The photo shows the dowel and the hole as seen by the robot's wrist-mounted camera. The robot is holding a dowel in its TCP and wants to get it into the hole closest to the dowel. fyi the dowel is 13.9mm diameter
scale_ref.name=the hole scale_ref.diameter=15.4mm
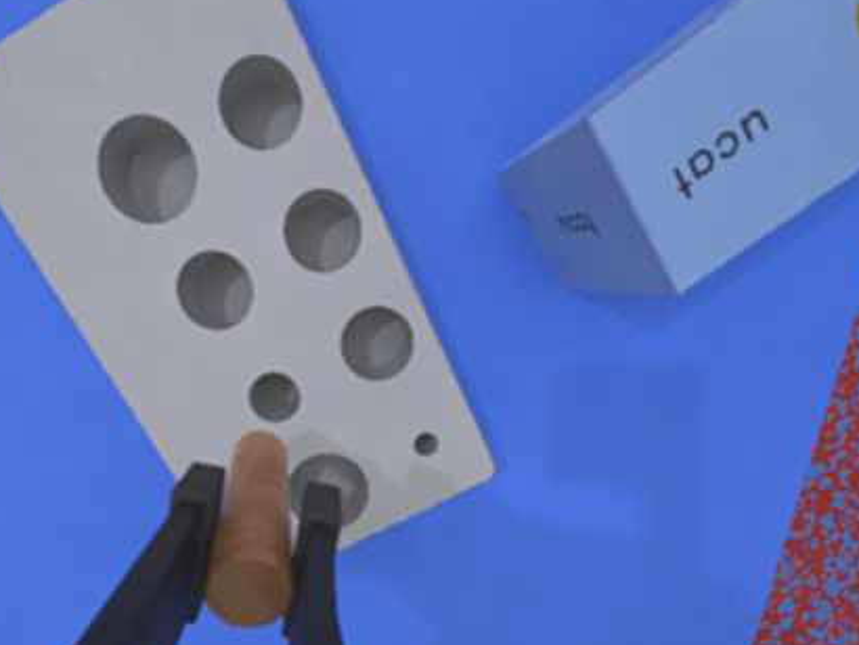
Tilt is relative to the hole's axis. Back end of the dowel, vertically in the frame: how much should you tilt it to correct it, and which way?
3°, up
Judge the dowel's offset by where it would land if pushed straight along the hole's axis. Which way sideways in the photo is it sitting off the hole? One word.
left
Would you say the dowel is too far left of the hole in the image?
Yes
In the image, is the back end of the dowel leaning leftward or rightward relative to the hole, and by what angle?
Rightward, 4°
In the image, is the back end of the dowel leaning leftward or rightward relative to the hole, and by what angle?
Rightward, 4°
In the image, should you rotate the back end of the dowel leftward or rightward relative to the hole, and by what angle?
Leftward, 4°
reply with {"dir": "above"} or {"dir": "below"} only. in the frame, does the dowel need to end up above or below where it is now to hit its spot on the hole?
{"dir": "above"}
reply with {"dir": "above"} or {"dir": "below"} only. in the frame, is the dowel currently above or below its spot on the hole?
{"dir": "below"}
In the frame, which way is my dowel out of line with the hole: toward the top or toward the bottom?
bottom
